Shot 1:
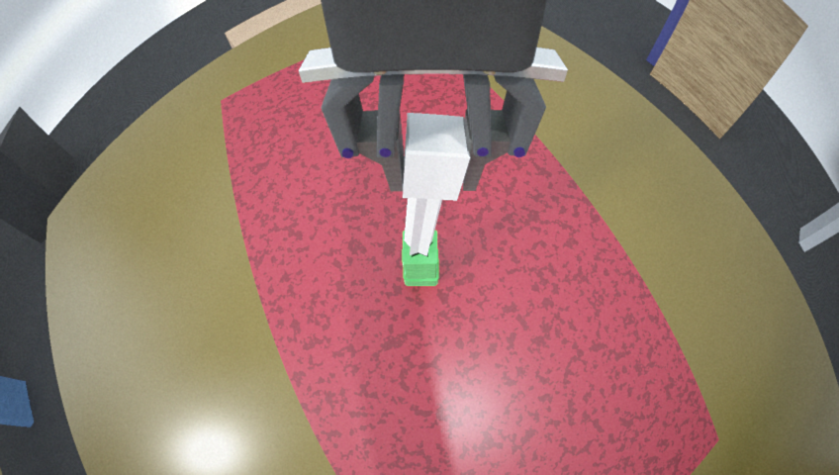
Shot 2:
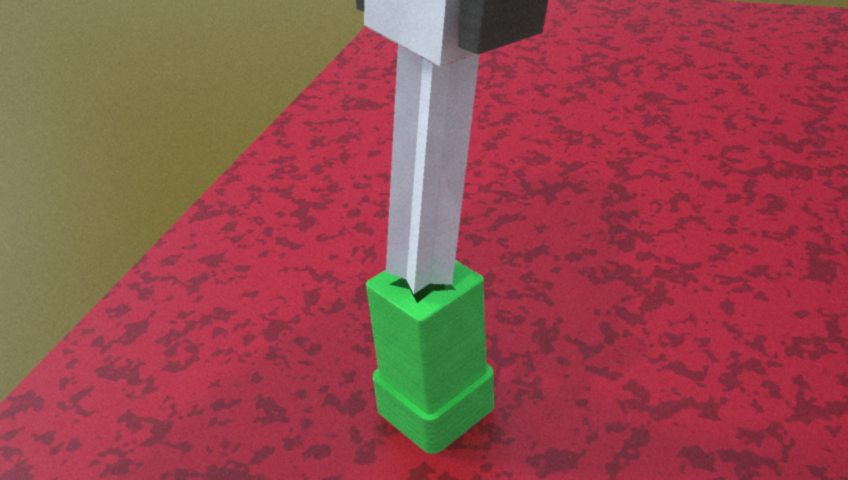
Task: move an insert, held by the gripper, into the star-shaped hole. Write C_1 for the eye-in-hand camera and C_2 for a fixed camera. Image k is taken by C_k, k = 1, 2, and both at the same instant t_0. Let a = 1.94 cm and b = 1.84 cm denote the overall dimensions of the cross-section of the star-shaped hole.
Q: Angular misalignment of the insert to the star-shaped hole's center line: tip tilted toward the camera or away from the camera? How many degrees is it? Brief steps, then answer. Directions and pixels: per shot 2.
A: Tip at (421, 271)
50 mm back along its center line: (434, 115)
If it were straight, that would be at (406, 113)
The difference has a component of 2.4 px toward the camera
At about 1.96 px/mm, that's 2.4 / 1.96 = 1.2 mm
Its upper end leans asin(1.2 / 50) = 1° that way, so its tip points away from the camera
Answer: Away, 1°
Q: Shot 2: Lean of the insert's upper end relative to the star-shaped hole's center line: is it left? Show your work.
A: Tip at (421, 271)
50 mm back along its center line: (434, 115)
If it were straight, that would be at (406, 113)
The difference has a component of 27.8 px right
At about 4.07 px/mm, that's 27.8 / 4.07 = 6.8 mm
Its upper end leans asin(6.8 / 50) = 8° that way, so its tip points left
Answer: No
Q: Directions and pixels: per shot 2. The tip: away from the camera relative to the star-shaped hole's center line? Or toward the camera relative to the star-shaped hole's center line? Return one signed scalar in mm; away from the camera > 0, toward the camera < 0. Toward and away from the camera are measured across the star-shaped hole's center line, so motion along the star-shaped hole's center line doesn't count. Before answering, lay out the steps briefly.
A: Shot 2: tip at (421, 271), star-shaped hole at (424, 279)
Shot 1: tip at (418, 245), star-shaped hole at (419, 246)
Let g be the gap along the axis, d the offset away from shot 2's camera, and s the offset to the right in shot 2
s ≈ -0.7 mm
In shot 2 it looks 2.4 mm out along the axis: 0.77 g + 0.64 d = 2.4
In shot 1 it looks -1.1 mm across the axis (right is positive): -0.73 d + 0.68 s = -1.1
Solving: g = 2.4 mm, d = 0.9 mm
Answer: +0.9
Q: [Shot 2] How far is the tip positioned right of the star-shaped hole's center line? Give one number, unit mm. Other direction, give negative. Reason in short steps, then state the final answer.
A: Tip at (421, 271), star-shaped hole at (424, 279)
Gap along the axis ≈ 2.4 mm
Pushed straight in, it lands at (421, 278)
Its miss has a component of 2.5 px left
Scale that way ≈ 3.54 px/mm
Offset = 2.5 / 3.54 = 0.7 mm
Answer: -0.7
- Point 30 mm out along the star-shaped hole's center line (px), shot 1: (418, 227)
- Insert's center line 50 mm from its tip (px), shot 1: (425, 203)
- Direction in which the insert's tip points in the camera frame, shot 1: [-0.08, 0.47, 0.88]
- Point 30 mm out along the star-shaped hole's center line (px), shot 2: (416, 191)
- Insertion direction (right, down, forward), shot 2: [0.07, 0.80, 0.60]
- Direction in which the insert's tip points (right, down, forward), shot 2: [-0.07, 0.79, 0.61]
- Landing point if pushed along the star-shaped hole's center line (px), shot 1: (418, 246)
